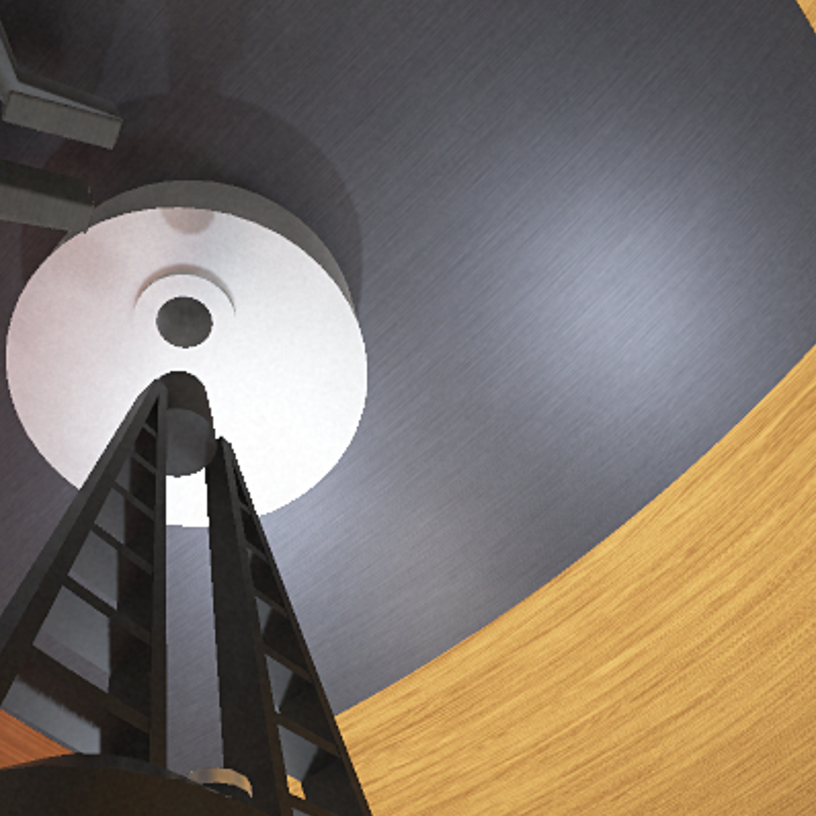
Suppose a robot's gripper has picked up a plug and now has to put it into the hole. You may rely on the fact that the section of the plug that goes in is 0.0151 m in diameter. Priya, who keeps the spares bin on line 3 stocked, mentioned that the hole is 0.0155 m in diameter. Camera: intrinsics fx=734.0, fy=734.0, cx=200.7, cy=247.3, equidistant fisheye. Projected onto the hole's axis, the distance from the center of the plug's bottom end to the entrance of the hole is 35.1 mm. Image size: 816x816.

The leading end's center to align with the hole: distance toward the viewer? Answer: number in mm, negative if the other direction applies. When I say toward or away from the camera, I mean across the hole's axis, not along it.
2.1
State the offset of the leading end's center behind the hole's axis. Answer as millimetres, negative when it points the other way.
2.1
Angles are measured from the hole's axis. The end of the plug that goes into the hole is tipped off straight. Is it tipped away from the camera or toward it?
away
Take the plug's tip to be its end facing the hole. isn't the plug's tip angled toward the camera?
no
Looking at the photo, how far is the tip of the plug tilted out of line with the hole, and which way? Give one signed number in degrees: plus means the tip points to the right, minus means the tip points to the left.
-4°
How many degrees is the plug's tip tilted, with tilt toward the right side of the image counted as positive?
-4°
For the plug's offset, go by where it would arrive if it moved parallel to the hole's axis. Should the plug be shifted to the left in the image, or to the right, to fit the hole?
It should be shifted to the left.
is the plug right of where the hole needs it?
yes
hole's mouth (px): [184, 322]
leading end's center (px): [178, 396]
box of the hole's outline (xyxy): [156, 296, 212, 348]
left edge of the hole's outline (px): [156, 316]
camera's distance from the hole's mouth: 19.9 cm
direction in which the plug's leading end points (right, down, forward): [-0.02, -0.23, 0.97]
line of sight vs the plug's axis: 25 degrees
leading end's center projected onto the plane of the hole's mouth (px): [192, 331]
